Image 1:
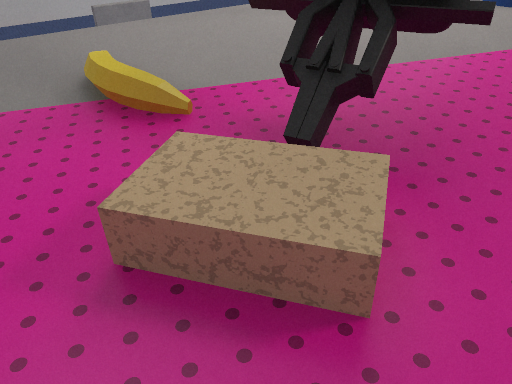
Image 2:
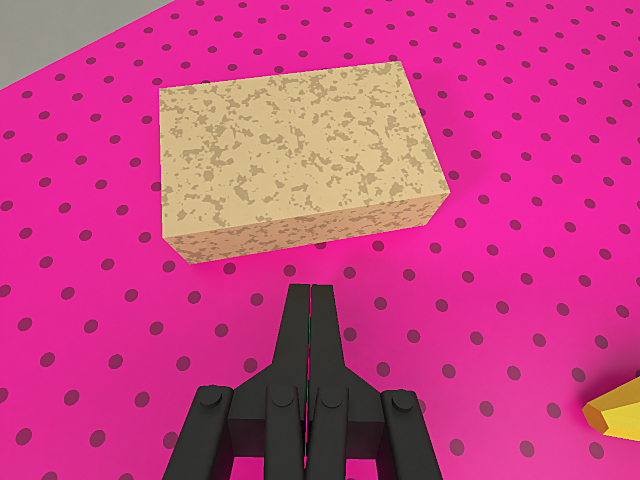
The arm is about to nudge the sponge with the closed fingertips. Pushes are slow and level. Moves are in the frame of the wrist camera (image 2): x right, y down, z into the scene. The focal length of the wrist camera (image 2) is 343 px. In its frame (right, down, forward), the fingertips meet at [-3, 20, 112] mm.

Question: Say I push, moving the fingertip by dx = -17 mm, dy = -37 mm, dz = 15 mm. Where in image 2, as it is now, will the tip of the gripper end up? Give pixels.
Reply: [265, 193]

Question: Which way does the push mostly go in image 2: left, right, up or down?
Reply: up

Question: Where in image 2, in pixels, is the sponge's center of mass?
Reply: [298, 159]

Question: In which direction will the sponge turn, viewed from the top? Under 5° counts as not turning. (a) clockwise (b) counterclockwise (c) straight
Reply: a
